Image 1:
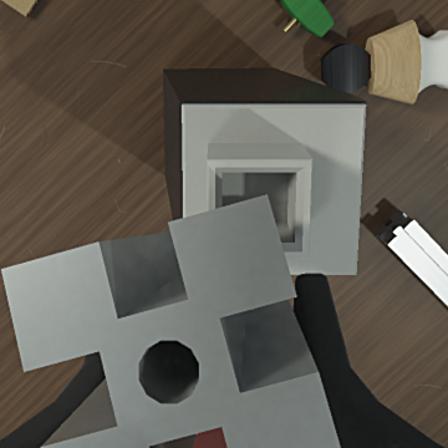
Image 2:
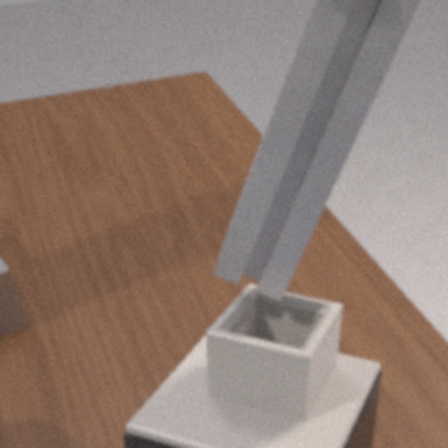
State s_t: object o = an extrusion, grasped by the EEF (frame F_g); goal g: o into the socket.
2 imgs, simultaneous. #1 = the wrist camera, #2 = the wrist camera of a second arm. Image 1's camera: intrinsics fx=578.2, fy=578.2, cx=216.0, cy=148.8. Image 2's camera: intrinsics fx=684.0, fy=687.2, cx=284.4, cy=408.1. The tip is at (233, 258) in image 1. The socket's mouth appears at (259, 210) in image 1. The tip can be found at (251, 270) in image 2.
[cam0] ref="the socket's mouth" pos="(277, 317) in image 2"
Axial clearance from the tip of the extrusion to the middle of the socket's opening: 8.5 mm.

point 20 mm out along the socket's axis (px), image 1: (265, 235)
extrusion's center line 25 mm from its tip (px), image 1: (229, 265)
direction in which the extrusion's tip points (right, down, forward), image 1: [0.07, 0.12, 0.99]
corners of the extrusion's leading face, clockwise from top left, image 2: (223, 240), (286, 266), (280, 301), (212, 274)
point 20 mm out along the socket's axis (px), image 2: (279, 251)
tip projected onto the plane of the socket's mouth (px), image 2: (251, 296)
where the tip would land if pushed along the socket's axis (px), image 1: (232, 246)

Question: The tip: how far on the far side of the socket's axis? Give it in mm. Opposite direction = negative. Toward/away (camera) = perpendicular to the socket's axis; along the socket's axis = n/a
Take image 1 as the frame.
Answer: 10

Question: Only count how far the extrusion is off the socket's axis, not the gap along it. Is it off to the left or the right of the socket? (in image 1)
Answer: left

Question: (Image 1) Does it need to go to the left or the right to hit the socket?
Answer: right

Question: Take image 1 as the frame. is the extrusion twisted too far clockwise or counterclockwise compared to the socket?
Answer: counterclockwise

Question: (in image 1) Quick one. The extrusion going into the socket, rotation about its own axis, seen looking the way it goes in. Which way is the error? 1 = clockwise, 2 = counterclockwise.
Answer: 2

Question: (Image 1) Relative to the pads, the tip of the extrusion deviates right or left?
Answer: right

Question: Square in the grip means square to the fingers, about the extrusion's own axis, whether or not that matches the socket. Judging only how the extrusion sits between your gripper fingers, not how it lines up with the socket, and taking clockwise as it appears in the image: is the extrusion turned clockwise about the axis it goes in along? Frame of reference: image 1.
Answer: No

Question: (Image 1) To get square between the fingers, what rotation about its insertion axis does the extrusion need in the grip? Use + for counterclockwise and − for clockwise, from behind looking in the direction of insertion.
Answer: -16°

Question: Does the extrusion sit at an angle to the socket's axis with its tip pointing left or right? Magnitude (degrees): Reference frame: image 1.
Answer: 1° right

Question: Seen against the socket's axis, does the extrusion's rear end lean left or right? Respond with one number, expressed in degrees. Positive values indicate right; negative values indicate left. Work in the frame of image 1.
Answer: -1

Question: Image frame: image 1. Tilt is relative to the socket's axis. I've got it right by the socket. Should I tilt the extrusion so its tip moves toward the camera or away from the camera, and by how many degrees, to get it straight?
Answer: Tip toward the camera, 20°

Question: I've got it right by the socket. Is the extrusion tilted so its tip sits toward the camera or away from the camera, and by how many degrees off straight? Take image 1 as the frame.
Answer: Tip away from the camera, 20°
